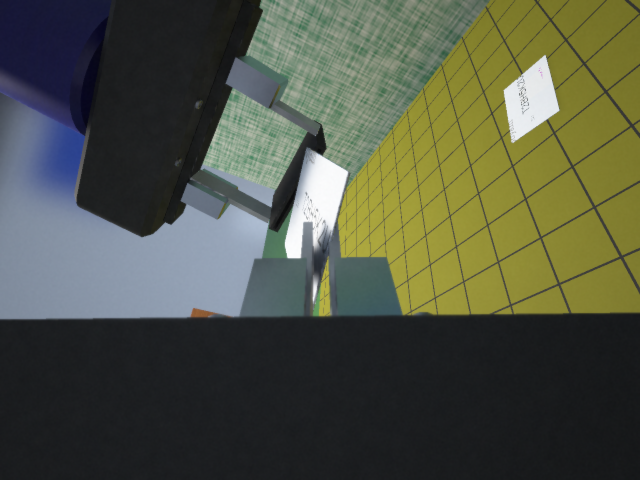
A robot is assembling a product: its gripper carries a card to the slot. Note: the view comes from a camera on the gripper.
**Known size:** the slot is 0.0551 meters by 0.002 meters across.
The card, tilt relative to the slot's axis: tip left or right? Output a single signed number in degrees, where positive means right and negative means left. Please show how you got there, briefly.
Tip at (295, 197)
50 mm back along its center line: (309, 224)
If it were straight, that would be at (295, 252)
The difference has a component of 13.3 px right
At about 2.44 px/mm, that's 13.3 / 2.44 = 5.5 mm
Its back end leans asin(5.5 / 50) = 6° that way, so its tip points left
Answer: -6

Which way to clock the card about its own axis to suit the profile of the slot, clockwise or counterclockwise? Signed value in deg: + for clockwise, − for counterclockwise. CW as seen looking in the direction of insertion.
14

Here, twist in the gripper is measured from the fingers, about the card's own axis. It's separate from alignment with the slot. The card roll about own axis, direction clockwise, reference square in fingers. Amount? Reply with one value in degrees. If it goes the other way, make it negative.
15

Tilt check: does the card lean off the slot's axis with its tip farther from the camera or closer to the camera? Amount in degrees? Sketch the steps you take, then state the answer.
Tip at (295, 197)
50 mm back along its center line: (309, 224)
If it were straight, that would be at (295, 252)
The difference has a component of 25.5 px closer to the camera
At about 2.02 px/mm, that's 25.5 / 2.02 = 12.6 mm
Its back end leans asin(12.6 / 50) = 15° that way, so its tip points farther from the camera
Answer: 15 deg farther

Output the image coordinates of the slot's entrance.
(295, 191)

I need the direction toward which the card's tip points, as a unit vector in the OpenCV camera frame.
[-0.17, -0.33, 0.93]

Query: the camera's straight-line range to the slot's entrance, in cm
19.3 cm

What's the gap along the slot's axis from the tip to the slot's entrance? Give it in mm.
7.5 mm

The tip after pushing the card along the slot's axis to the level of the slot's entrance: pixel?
(296, 191)
